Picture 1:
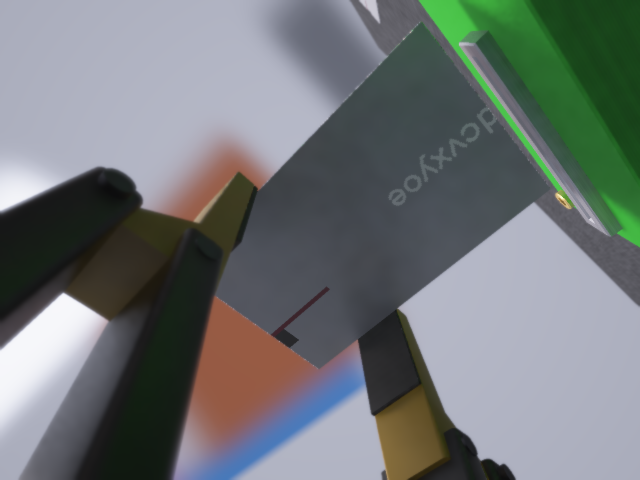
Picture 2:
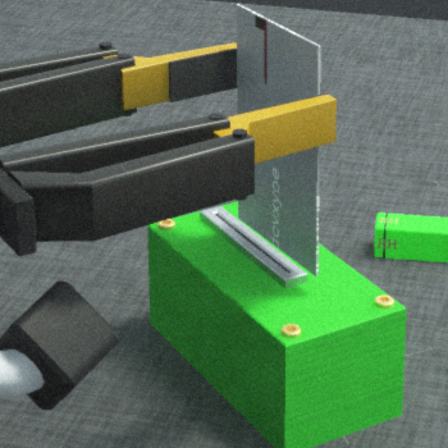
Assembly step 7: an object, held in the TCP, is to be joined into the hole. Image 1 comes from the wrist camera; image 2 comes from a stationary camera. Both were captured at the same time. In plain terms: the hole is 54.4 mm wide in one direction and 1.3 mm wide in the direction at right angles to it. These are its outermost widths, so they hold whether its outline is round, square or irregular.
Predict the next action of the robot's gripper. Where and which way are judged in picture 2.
Shift the object 9 mm left and 11 mm to the far side. Then guide it straight in.
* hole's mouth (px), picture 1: (539, 147)
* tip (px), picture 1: (492, 112)
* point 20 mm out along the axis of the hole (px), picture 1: (470, 202)
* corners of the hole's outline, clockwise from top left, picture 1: (477, 62), (479, 62), (590, 218), (587, 216)
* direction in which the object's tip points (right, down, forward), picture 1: [0.70, -0.65, -0.30]
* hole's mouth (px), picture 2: (251, 240)
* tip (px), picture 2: (276, 246)
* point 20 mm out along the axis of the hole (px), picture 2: (251, 192)
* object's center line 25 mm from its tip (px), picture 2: (276, 184)
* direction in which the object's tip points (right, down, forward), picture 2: [0.02, 0.95, 0.33]
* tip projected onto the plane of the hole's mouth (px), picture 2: (276, 254)
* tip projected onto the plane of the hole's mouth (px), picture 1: (503, 103)
